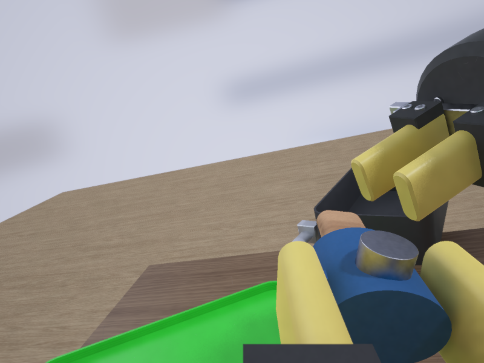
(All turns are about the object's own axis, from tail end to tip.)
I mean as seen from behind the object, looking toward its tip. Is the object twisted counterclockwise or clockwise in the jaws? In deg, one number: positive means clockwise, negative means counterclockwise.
5
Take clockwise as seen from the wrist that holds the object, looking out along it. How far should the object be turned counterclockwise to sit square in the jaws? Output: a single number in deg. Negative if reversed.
5
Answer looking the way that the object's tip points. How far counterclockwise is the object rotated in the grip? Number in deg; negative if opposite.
-5
